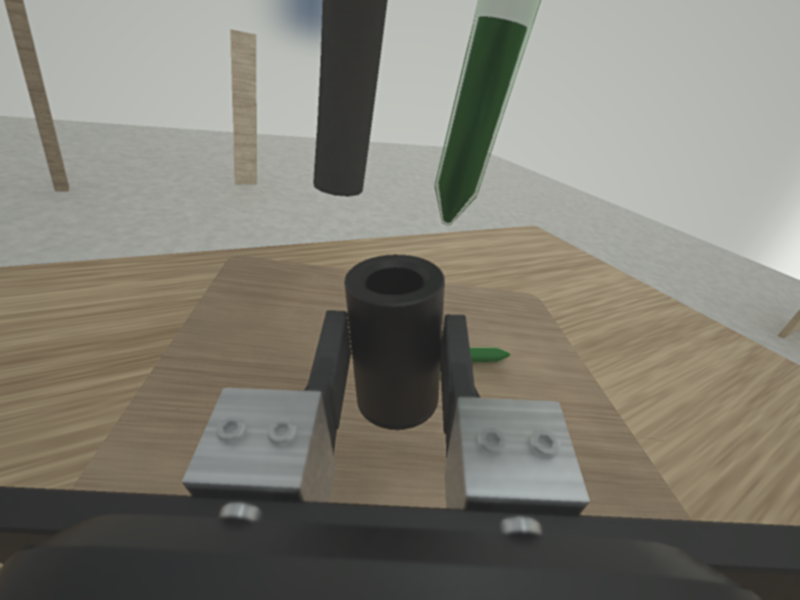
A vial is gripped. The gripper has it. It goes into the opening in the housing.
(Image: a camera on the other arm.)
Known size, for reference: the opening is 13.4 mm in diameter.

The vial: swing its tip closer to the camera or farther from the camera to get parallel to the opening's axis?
closer

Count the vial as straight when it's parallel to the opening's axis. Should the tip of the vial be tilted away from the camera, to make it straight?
No

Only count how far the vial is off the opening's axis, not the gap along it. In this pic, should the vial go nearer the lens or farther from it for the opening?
Nearer

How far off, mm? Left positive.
-12.6 mm

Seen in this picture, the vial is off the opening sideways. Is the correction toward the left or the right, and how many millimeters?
Toward the left, 12.6 mm

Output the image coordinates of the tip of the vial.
(446, 222)

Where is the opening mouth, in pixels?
(394, 276)

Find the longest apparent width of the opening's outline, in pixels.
58

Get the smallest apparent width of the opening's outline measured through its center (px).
29

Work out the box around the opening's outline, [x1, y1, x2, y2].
[365, 262, 423, 291]

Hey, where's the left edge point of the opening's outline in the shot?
(365, 275)

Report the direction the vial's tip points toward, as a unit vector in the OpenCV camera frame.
[-0.15, 0.71, 0.69]

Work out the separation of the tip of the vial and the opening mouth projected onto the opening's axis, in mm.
4.3

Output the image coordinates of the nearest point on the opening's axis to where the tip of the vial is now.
(394, 259)

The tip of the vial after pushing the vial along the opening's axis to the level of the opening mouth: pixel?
(445, 237)
